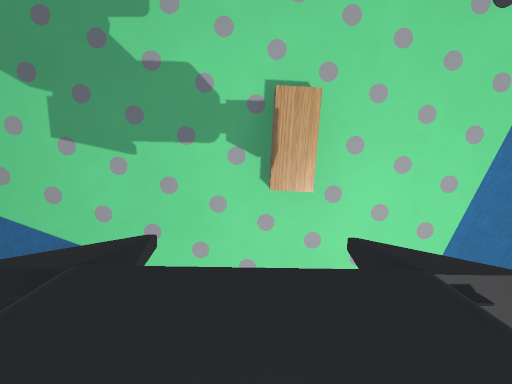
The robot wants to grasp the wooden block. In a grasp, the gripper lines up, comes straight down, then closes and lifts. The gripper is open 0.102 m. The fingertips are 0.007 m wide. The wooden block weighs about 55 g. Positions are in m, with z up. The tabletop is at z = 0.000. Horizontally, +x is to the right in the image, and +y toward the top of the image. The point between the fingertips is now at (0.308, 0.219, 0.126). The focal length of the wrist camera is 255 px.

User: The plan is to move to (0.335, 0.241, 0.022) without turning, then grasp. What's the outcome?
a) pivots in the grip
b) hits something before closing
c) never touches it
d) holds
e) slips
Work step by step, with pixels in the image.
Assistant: Open fingertips: (226, 178) and (336, 180)
Their height above the table: 0.022 m
Way in: clear.
The fingers overlap it by 0.003 m from their tips.
Width at the pads: 0.040 m
Once gripped, the pads press on it about 10° from head-on.
Weight: about 55 g
Center of mass: (293, 140), 0.036 m horizontally from the middle of where it's gripped
The pads can hold that.
Answer: d

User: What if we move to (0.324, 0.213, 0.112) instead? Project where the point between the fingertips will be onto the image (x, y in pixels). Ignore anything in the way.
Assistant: (278, 242)

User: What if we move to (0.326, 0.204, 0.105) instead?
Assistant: (280, 253)

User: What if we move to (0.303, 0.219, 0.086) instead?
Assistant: (244, 221)

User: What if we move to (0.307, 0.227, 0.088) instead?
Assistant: (250, 211)
